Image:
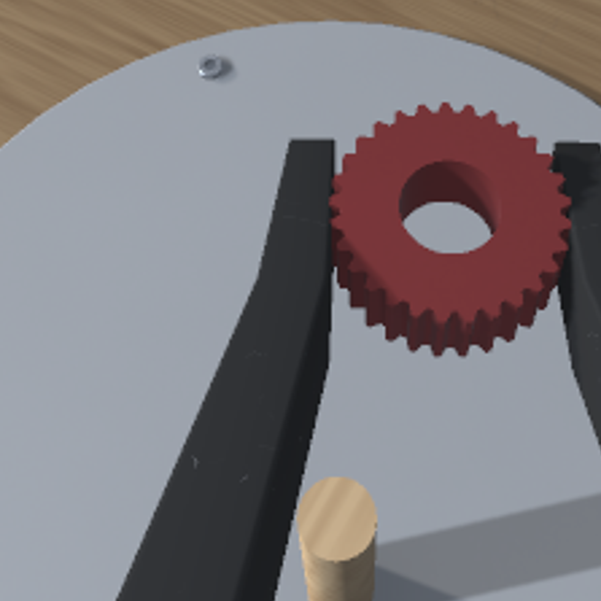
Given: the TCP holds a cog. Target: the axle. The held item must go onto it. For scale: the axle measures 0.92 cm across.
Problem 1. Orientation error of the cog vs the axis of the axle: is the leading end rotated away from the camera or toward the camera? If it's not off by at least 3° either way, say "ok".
ok
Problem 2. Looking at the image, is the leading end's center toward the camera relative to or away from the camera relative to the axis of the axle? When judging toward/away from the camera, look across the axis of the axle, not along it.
Away
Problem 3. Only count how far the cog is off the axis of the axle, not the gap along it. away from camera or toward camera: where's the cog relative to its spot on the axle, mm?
away from camera, 30.2 mm
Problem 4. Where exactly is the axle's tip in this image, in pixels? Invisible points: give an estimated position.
(336, 518)
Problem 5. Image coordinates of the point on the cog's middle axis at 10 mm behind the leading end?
(449, 208)
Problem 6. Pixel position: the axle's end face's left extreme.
(297, 514)
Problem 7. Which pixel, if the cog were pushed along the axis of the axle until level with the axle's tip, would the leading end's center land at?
(441, 276)
